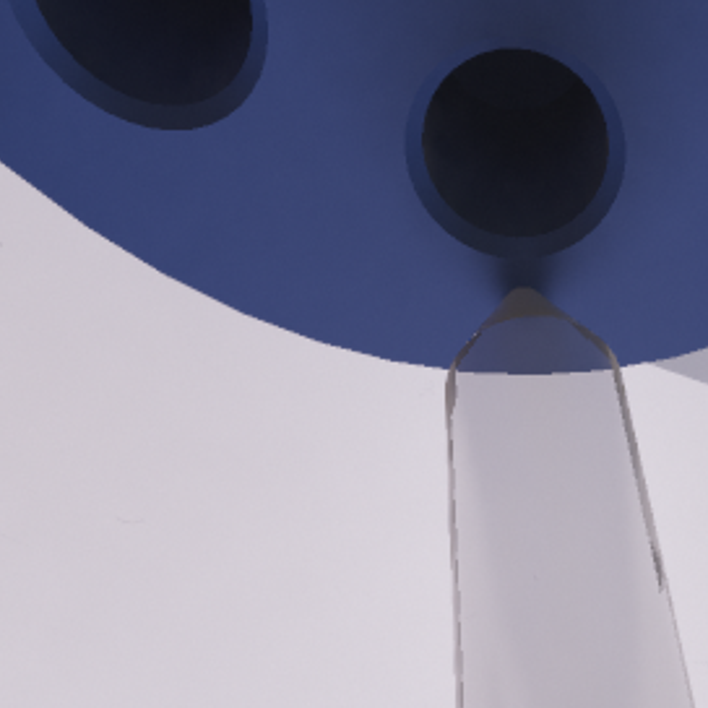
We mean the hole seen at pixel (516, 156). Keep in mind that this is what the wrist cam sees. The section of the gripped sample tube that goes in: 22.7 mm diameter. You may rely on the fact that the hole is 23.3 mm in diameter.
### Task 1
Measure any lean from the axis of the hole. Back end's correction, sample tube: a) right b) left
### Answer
b
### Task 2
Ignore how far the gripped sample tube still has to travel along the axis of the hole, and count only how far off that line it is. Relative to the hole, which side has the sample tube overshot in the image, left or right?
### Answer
Right
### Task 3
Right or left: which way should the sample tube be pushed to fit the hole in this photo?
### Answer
It should be pushed to the left.
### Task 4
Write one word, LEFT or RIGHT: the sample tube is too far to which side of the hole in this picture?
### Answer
RIGHT
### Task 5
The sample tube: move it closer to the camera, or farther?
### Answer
Closer
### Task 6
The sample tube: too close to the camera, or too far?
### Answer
Too far
